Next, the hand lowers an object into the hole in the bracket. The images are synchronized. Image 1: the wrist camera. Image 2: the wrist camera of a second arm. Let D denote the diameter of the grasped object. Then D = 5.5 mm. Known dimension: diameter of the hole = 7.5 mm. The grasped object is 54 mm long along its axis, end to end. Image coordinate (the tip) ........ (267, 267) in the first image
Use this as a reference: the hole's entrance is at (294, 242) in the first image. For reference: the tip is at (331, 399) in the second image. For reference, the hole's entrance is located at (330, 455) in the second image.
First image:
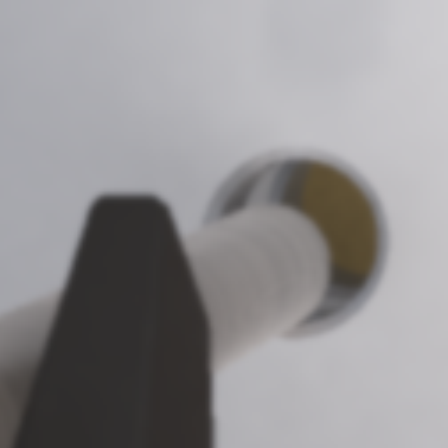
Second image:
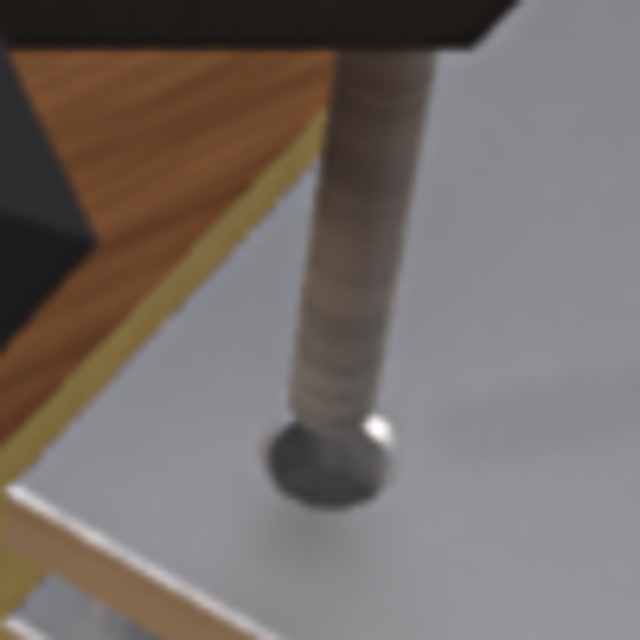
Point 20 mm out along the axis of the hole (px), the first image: (187, 297)
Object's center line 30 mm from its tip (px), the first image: (76, 368)
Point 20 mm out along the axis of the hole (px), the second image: (366, 234)
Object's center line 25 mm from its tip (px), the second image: (379, 101)
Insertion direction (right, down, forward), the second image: [-0.10, 0.76, 0.64]
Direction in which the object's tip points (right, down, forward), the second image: [-0.10, 0.76, 0.64]
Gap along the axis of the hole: 5.6 mm
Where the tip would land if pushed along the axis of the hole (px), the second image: (322, 457)
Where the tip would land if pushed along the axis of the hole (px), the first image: (294, 253)
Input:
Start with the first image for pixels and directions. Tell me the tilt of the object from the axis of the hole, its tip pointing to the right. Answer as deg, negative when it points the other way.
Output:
0
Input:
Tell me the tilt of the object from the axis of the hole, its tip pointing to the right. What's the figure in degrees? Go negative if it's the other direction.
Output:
0
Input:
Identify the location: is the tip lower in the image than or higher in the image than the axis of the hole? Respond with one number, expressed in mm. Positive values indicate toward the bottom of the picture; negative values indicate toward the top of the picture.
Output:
0.5
